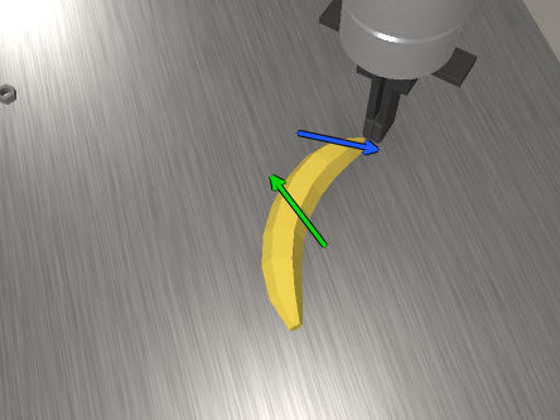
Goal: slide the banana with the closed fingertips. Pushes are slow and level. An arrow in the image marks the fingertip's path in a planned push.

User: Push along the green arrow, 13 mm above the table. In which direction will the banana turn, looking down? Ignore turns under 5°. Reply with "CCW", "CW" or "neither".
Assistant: CW
